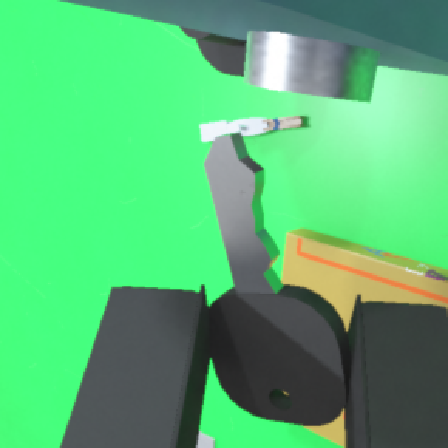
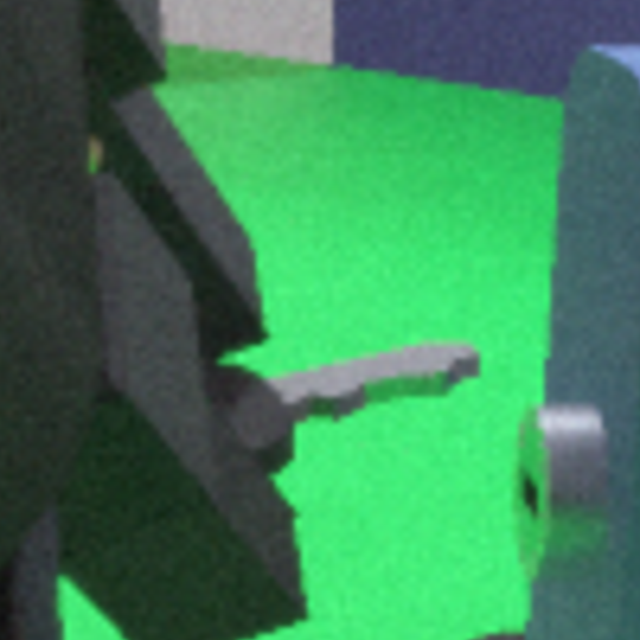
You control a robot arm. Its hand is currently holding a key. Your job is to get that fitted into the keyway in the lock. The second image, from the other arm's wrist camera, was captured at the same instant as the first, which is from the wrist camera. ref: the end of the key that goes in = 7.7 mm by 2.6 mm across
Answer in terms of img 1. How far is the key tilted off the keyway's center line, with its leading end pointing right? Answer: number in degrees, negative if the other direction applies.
-18
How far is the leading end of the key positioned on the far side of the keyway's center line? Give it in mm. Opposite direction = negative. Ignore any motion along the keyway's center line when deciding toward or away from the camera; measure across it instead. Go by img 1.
-9
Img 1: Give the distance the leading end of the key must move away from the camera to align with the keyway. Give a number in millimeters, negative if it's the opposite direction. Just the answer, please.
9
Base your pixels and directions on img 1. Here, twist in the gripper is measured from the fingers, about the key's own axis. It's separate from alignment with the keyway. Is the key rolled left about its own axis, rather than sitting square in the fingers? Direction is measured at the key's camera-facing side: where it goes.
yes
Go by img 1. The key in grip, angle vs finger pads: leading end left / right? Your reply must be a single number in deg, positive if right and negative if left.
-14
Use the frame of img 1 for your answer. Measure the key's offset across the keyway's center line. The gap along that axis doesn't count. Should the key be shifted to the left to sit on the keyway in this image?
No
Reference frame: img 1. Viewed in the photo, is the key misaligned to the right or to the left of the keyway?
Left
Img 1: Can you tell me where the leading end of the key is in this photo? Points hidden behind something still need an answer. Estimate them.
(227, 134)
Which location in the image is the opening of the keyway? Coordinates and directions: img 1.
(307, 92)
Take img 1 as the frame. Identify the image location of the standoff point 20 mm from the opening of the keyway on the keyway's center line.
(288, 229)
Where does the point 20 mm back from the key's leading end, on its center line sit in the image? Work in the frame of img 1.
(260, 279)
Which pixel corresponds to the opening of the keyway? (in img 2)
(529, 492)
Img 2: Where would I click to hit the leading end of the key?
(475, 360)
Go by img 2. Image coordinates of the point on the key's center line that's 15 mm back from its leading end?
(338, 392)
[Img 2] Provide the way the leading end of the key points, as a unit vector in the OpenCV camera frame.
[0.91, -0.21, 0.36]
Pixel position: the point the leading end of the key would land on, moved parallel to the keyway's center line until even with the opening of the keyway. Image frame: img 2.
(533, 360)
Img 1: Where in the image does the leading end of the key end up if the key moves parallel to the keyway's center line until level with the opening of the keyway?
(231, 83)
